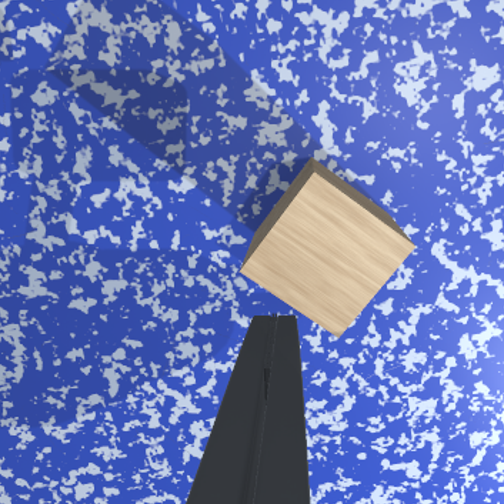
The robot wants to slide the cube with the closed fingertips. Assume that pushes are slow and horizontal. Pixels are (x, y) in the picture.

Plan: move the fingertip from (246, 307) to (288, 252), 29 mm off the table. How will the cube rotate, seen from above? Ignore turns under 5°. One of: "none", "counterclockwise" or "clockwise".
clockwise
